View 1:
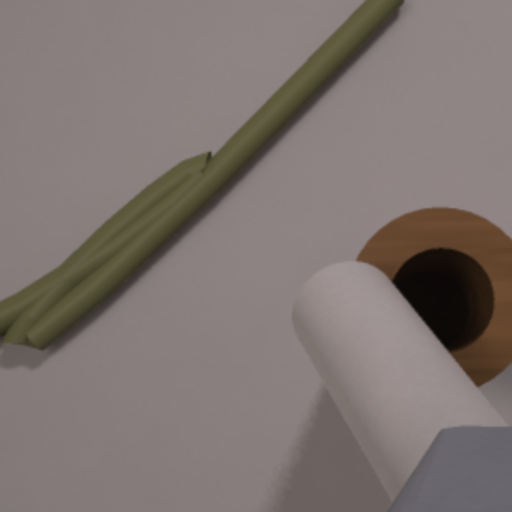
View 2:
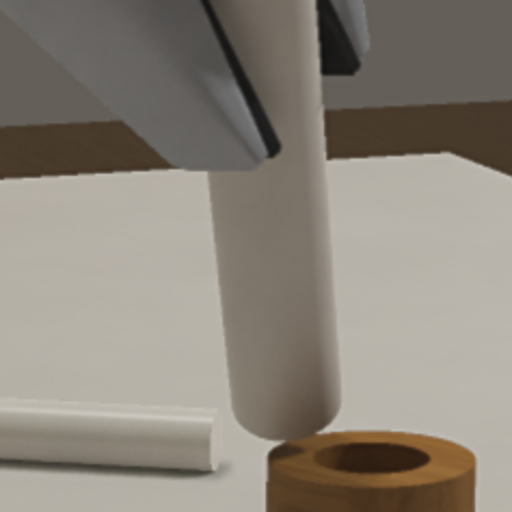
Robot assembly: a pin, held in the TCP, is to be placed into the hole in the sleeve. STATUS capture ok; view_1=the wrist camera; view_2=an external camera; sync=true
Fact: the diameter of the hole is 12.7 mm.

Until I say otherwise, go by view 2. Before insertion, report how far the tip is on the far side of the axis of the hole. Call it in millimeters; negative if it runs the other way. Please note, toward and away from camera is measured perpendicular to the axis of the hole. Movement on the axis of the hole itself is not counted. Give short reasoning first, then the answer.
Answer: Tip at (286, 399), hole at (371, 457)
Gap along the axis ≈ 4.6 mm
Pushed straight in, it lands at (286, 441)
Its miss has a component of 15.9 px farther from the camera
Scale that way ≈ 2.48 px/mm
Offset = 15.9 / 2.48 = 6.4 mm
Answer: +6.4

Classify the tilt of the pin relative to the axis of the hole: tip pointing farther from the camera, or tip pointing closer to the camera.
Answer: Farther

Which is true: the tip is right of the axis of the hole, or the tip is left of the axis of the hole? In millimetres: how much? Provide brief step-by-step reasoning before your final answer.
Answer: Tip at (286, 399), hole at (371, 457)
Gap along the axis ≈ 4.6 mm
Pushed straight in, it lands at (286, 441)
Its miss has a component of 85.9 px left
Scale that way ≈ 9.27 px/mm
Offset = 85.9 / 9.27 = 9.3 mm
Answer: Left, 9.3 mm
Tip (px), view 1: (345, 310)
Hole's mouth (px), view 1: (441, 300)
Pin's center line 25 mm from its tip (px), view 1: (422, 421)
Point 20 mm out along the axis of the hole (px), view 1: (452, 292)
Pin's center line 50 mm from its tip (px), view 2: (256, 51)
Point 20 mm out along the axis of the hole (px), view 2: (375, 273)
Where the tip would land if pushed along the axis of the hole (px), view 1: (346, 311)

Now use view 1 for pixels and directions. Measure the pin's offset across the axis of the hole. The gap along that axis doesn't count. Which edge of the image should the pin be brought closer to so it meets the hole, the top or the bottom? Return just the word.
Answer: top

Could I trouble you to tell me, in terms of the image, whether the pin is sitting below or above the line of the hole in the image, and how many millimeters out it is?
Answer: Below, 1.4 mm

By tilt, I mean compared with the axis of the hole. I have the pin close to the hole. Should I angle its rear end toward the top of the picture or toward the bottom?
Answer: Top

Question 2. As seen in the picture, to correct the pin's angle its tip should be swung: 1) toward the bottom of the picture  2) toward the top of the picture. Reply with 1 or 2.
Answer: 1
